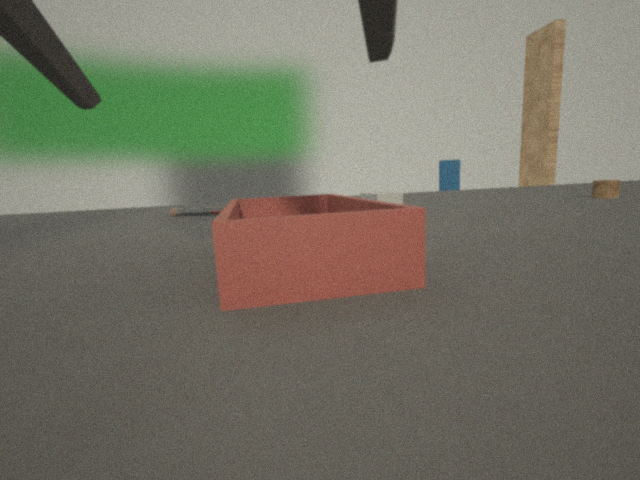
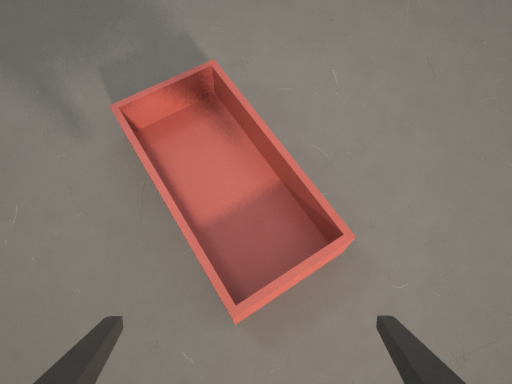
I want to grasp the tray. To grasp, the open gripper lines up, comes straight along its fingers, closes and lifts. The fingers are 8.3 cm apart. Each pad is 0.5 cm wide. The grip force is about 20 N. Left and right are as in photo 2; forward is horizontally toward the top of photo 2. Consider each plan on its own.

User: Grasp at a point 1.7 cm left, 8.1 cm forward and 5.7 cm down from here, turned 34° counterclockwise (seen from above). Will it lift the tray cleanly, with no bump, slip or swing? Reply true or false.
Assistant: true

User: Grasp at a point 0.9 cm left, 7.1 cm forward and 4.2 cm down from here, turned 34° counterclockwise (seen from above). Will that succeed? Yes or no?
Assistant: Yes

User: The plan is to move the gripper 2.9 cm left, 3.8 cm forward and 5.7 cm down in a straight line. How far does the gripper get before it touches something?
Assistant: About 4.7 cm

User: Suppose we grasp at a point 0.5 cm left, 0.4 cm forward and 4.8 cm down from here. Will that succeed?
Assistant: No.

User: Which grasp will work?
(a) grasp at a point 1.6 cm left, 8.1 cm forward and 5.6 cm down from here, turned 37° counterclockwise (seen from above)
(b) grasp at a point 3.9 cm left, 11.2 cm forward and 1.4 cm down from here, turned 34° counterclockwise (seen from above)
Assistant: (a)

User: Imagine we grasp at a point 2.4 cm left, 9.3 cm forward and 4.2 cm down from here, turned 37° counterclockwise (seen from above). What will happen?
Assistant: It's held firmly, and lifts cleanly.

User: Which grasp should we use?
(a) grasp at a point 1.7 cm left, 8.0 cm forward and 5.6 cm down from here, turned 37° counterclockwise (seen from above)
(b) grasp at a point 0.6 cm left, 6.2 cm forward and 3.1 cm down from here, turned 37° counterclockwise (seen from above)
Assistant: (a)

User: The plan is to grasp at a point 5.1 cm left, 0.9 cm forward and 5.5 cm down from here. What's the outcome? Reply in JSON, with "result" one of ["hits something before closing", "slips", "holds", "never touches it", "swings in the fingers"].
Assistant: {"result": "hits something before closing"}

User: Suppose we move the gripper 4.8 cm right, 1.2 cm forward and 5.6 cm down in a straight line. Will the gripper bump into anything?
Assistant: Yes

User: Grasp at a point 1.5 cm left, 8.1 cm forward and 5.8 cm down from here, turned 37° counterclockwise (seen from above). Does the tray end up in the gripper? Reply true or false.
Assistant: true

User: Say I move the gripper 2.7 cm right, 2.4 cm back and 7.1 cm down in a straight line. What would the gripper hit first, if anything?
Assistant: The table
